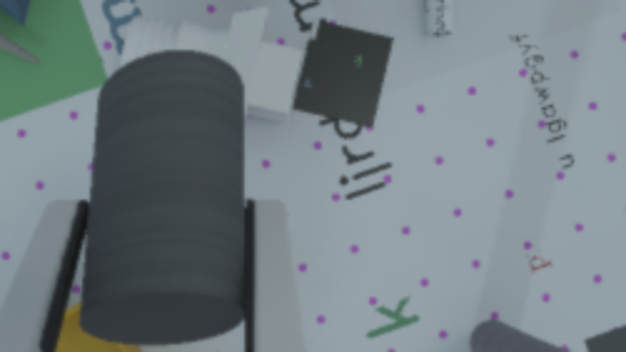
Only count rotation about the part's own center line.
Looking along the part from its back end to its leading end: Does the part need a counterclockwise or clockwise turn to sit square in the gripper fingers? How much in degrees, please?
counterclockwise, 24 degrees
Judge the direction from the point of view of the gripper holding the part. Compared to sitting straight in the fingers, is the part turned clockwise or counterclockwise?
clockwise
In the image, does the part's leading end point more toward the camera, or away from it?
away
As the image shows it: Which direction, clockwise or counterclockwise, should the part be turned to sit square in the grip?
counterclockwise
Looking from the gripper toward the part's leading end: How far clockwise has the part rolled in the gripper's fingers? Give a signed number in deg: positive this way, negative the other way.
24
